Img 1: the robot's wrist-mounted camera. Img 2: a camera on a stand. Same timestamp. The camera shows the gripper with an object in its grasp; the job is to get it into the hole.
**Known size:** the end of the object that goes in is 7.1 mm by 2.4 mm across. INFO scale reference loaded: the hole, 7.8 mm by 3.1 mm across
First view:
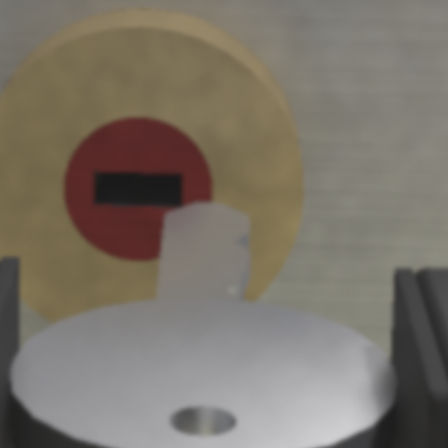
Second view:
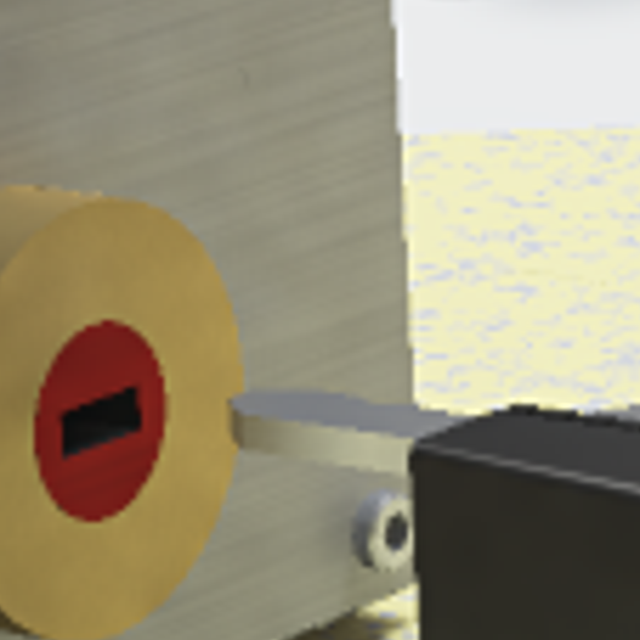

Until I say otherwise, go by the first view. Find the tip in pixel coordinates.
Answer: (208, 217)
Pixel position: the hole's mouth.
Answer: (138, 189)
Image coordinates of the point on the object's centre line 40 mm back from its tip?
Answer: (202, 432)
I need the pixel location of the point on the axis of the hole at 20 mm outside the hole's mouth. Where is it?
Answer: (124, 271)
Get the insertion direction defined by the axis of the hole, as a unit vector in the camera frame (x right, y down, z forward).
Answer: [0.00, -0.15, 0.99]
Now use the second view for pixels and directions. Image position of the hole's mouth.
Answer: (100, 421)
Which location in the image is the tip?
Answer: (239, 413)
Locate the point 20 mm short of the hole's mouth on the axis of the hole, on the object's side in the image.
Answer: (348, 460)
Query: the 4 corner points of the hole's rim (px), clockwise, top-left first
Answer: (59, 412), (138, 384), (141, 430), (62, 459)
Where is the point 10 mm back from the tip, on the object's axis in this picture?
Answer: (363, 431)
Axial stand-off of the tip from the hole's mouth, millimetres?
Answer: 6.3 mm
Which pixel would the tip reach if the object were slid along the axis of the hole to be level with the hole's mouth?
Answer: (162, 401)
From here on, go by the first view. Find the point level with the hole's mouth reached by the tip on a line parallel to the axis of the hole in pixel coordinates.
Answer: (209, 193)
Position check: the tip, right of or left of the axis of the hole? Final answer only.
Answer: right
